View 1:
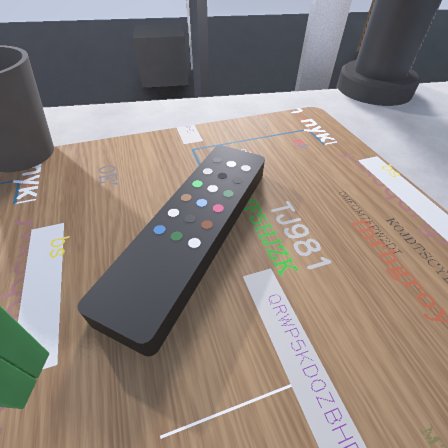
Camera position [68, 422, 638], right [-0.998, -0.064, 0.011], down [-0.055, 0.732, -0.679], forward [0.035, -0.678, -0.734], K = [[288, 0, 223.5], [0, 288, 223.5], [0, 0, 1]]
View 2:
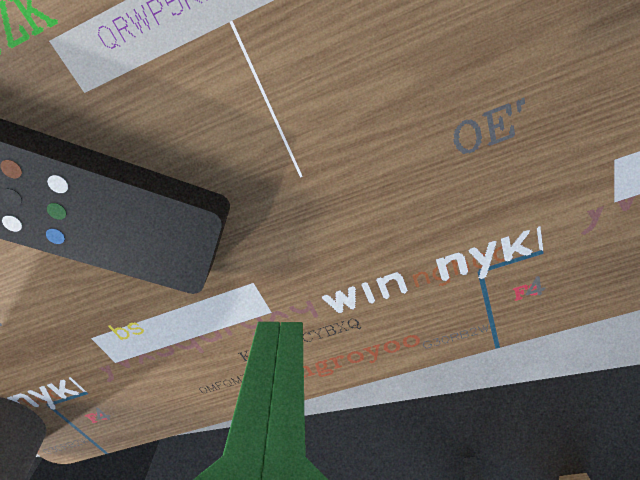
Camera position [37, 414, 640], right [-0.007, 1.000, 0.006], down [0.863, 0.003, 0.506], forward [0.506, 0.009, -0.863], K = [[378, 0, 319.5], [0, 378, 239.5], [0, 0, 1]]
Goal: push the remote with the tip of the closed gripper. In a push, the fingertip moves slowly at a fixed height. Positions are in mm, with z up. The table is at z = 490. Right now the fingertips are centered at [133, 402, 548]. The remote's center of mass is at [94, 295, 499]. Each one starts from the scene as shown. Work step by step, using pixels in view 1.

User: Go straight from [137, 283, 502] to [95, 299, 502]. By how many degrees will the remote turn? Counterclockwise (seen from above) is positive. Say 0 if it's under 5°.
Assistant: Center of mass: [193, 223]
Path: [133, 205] to [191, 226]
Looking along the push, its line passes 5 mm right of the center of mass.
Pushing on the right turns it counterclockwise.
Answer: 21

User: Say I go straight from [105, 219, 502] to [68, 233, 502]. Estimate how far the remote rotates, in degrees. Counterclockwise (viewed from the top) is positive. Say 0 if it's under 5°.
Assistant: Center of mass: [193, 223]
Path: [192, 153] to [236, 165]
Looking along the push, its line passes 67 mm left of the center of mass.
Pushing on the left turns it clockwise.
Answer: -19

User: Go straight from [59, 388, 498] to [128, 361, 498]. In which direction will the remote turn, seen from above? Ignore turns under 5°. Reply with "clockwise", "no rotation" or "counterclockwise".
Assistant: Center of mass: [193, 223]
Path: [245, 386] to [109, 317]
Looking along the push, its line passes 75 mm left of the center of mass.
Pushing on the left turns it clockwise.
Answer: clockwise

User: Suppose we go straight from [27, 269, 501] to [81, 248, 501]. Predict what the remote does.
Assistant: Center of mass: [193, 223]
Path: [294, 199] to [220, 177]
Looking along the push, its line passes 48 mm right of the center of mass.
Pushing on the right turns it counterclockwise.
Answer: It slides, and turns counterclockwise by about 20° (seen from above).

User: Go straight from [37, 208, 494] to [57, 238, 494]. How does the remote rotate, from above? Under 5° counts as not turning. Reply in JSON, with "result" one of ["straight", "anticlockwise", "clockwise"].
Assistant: Center of mass: [193, 223]
Path: [273, 157] to [250, 178]
The line of the push goes through the center of mass.
That leaves almost no lever to turn it.
Answer: {"result": "straight"}

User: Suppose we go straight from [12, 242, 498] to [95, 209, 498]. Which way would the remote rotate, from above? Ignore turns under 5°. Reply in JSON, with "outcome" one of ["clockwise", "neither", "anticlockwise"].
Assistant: Center of mass: [193, 223]
Path: [308, 180] to [206, 151]
Looking along the push, its line passes 79 mm right of the center of mass.
Pushing on the right turns it counterclockwise.
Answer: {"outcome": "anticlockwise"}

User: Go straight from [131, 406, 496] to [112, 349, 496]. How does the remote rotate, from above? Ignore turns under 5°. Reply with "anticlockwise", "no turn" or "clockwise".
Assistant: Center of mass: [193, 223]
Path: [67, 423] to [147, 299]
Looking along the push, its line passes 1 mm right of the center of mass.
That leaves almost no lever to turn it.
Answer: no turn

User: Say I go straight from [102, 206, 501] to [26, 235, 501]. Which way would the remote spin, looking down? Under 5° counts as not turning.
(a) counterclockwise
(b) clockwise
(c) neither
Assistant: Center of mass: [193, 223]
Path: [199, 146] to [290, 171]
Looking along the push, its line passes 80 mm left of the center of mass.
Pushing on the left turns it clockwise.
Answer: b
